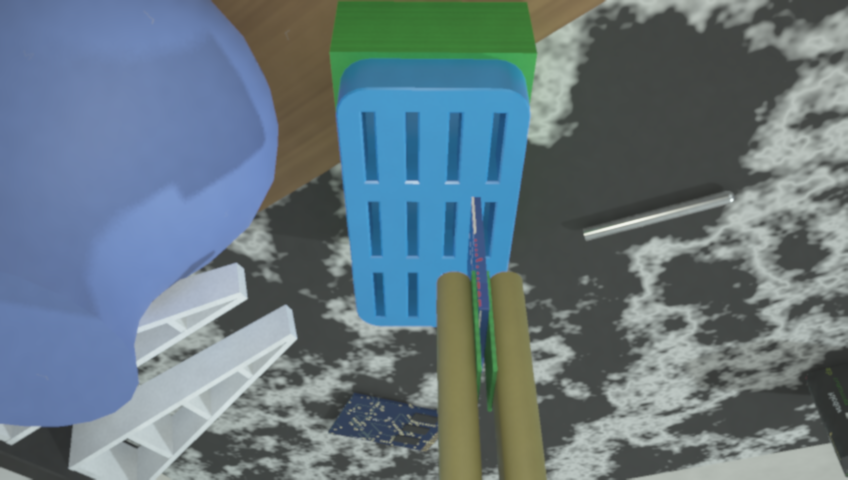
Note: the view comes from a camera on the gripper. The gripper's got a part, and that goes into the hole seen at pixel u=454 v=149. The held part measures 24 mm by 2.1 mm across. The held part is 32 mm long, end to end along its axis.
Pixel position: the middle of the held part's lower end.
(473, 232)

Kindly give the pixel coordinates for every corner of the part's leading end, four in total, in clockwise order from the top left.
(471, 196), (480, 196), (475, 264), (466, 264)

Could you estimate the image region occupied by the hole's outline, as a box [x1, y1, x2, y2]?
[446, 113, 462, 182]

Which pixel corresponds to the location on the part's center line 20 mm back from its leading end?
(477, 297)

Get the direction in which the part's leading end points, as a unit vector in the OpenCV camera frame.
[0.00, -0.74, 0.68]

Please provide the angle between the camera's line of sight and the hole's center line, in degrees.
40.3

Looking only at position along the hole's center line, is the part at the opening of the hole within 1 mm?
No

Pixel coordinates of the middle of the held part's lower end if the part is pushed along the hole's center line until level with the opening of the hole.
(466, 134)

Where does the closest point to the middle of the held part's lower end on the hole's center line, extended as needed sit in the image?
(458, 247)

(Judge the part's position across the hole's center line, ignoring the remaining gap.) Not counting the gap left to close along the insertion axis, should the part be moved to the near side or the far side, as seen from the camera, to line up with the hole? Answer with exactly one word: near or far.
far

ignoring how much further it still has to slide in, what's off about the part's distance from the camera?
it's too close
